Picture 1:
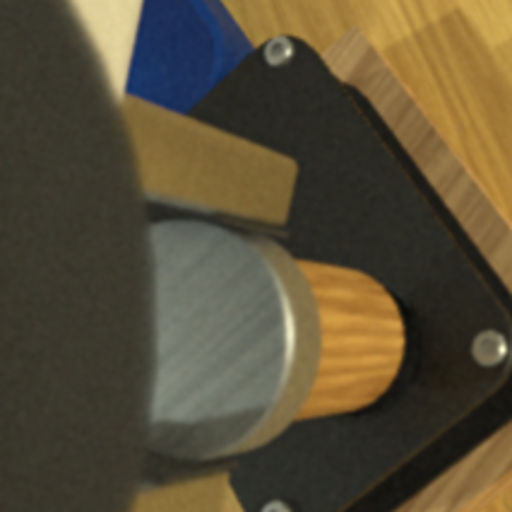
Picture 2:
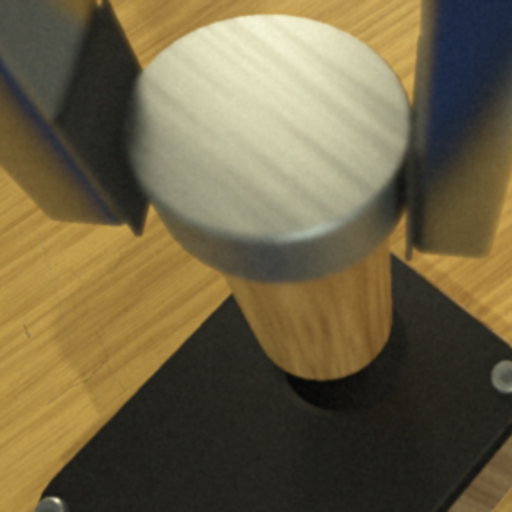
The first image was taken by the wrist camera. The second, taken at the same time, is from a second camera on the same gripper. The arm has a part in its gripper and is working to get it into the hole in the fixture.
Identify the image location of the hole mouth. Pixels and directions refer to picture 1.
[353, 347]

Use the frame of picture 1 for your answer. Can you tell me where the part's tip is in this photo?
[341, 339]

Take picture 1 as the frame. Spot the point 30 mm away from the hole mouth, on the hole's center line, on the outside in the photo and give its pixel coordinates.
[260, 314]

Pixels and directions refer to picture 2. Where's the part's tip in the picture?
[325, 322]

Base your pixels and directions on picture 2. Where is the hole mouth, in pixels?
[339, 349]

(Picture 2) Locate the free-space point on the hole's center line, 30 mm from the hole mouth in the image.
[285, 283]

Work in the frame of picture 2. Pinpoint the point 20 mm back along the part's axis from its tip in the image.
[309, 260]

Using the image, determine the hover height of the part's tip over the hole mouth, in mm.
9

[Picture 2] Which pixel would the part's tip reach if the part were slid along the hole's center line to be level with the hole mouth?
[338, 338]

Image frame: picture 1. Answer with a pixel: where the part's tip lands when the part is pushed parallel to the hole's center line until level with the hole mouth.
[365, 348]

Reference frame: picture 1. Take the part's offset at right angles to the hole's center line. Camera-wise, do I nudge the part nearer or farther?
farther

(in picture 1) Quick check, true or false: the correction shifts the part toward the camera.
False

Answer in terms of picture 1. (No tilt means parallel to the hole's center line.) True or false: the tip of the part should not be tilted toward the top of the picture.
True

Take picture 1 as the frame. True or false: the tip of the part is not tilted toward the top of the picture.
False

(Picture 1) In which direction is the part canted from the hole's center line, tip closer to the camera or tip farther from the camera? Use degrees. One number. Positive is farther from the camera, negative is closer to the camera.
7

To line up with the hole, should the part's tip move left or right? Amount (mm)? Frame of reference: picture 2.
0 mm

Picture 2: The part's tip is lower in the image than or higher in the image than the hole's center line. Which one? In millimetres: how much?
2 mm higher
